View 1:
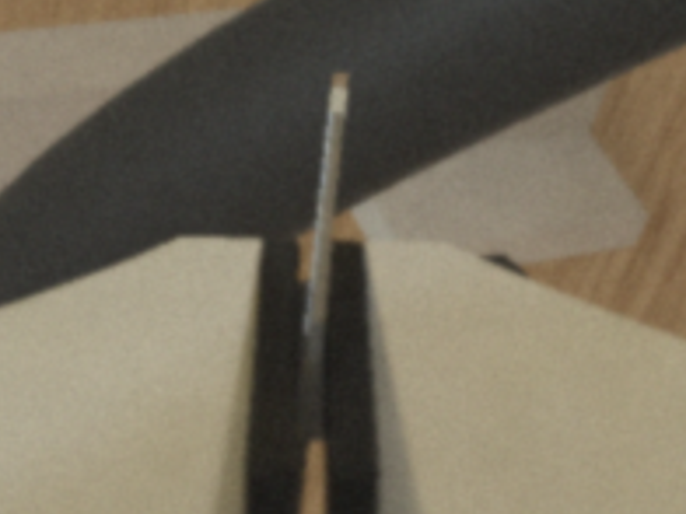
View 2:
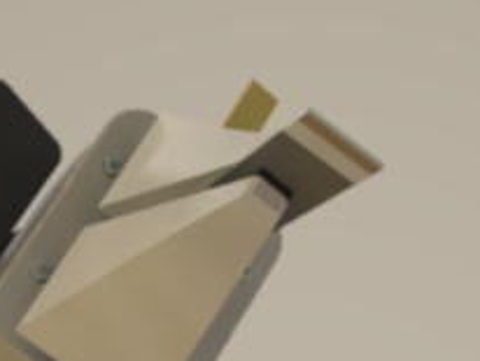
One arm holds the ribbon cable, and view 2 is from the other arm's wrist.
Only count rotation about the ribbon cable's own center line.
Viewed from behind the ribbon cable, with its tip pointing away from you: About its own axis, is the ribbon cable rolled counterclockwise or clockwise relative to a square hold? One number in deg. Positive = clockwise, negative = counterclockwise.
5

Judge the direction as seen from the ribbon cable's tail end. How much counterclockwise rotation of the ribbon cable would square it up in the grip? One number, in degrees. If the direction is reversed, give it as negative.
5

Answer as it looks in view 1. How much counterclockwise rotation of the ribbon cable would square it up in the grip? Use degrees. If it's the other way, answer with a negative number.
5

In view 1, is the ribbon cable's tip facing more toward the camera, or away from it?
away
